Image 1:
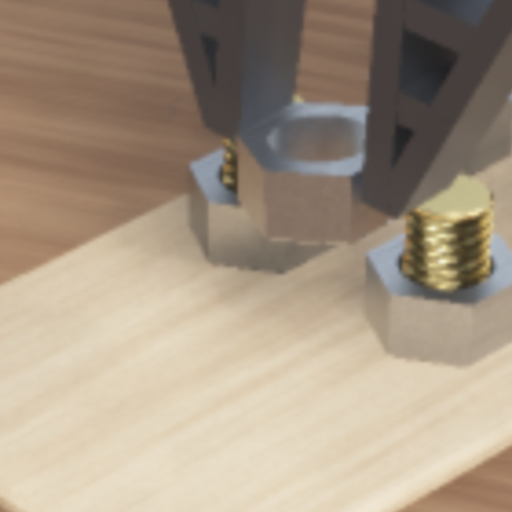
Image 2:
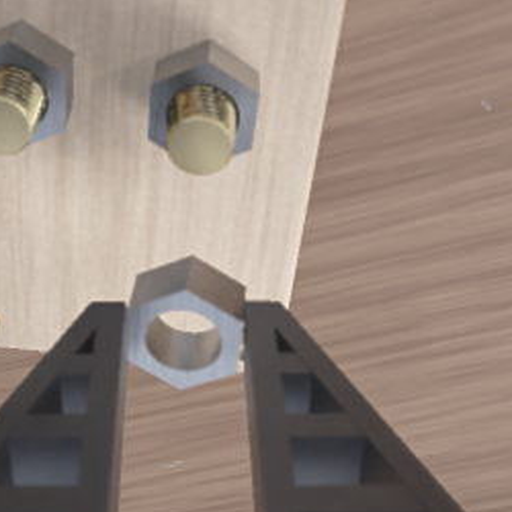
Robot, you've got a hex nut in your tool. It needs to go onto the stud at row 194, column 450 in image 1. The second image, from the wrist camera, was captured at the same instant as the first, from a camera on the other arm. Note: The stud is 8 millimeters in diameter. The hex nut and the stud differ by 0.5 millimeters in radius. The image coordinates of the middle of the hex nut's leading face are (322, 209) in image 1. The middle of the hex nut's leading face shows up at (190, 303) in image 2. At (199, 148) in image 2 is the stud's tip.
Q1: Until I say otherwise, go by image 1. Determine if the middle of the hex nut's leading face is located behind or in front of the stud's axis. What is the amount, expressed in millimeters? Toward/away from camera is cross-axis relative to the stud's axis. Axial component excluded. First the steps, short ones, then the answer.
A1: Image 1: leading end at (322, 209), stud at (450, 194)
Image 2: leading end at (190, 303), stud at (199, 148)
Let g be the gap along the axis, d the offset away from image 1's camera, and s the offset to the right in image 1
s ≈ -11.1 mm
In image 1 it looks -1.8 mm out along the axis: 0.87 g + 0.5 d + 0.01 s = -1.8
In image 2 it looks 18.3 mm out along the axis: 0.49 g - 0.66 d - 0.56 s = 18.3
Solving: g = 6.0 mm, d = -13.8 mm
So: 13.8 mm in front
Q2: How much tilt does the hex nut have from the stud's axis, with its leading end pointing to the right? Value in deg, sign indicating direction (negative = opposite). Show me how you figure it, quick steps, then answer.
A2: Leading end at (322, 209)
10 mm back along its center line: (320, 104)
If it were straight, that would be at (326, 106)
The difference has a component of 6.6 px to the left
At about 11.86 px/mm, that's 6.6 / 11.86 = 0.6 mm
Its tail end leans asin(0.6 / 10) = 3° that way, so its leading end points to the right
So: 3
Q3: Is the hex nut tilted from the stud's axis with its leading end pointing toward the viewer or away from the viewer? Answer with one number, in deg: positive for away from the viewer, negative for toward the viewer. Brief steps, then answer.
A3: Leading end at (322, 209)
10 mm back along its center line: (320, 104)
If it were straight, that would be at (326, 106)
The difference has a component of 1.9 px away from the viewer
At about 5.69 px/mm, that's 1.9 / 5.69 = 0.3 mm
Its tail end leans asin(0.3 / 10) = 2° that way, so its leading end points toward the viewer
So: -2
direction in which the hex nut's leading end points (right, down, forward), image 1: [0.07, 0.83, 0.55]
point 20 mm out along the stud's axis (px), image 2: (190, 251)
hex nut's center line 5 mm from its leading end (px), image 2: (185, 331)
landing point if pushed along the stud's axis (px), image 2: (192, 273)
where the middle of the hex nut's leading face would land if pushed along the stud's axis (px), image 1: (320, 268)
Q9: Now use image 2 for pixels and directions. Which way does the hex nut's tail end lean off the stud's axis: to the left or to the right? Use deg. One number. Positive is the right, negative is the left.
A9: -4
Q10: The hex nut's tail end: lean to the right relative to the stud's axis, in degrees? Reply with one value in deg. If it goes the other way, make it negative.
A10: -4
